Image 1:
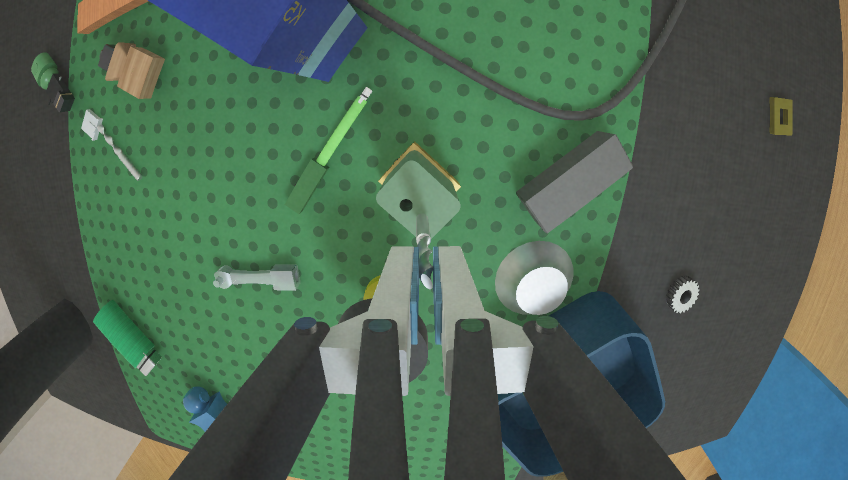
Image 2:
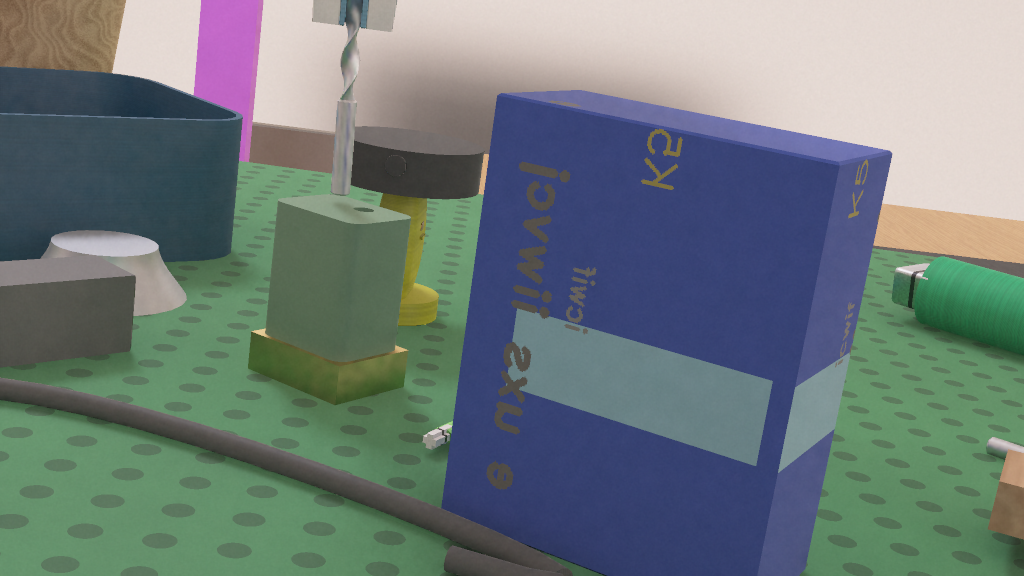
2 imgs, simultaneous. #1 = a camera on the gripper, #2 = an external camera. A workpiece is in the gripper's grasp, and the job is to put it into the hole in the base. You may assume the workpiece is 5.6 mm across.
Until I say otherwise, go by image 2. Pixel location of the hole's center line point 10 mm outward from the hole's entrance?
[367, 175]
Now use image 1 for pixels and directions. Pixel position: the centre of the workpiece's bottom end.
[422, 218]
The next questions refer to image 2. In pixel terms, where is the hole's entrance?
[363, 209]
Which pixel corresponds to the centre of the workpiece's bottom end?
[340, 194]
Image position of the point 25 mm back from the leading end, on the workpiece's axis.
[346, 108]
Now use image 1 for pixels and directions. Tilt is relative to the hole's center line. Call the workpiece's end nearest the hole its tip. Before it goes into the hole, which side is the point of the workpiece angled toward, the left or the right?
It's angled toward the left.
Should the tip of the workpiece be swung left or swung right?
It should be swung right.
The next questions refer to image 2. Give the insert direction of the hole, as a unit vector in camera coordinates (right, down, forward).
[-0.14, 0.96, 0.24]
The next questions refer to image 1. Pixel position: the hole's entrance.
[406, 205]
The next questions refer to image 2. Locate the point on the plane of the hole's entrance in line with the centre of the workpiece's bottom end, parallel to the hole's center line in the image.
[339, 202]
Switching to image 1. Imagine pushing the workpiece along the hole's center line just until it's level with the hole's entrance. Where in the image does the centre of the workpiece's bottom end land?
[422, 217]
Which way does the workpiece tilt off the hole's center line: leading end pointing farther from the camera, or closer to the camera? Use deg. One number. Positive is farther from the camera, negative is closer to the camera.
0.4
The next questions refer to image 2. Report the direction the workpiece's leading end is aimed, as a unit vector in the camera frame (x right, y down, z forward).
[-0.11, 0.96, 0.25]
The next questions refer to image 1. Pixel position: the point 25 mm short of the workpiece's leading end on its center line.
[423, 238]
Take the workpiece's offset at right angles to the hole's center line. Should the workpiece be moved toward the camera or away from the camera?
toward the camera
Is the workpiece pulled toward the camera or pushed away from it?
pushed
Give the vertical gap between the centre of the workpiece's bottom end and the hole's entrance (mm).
3
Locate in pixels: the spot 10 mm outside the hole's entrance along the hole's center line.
[404, 211]
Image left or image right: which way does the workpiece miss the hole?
Image right
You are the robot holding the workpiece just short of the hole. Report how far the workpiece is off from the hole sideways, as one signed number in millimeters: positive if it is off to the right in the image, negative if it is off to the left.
+8 mm
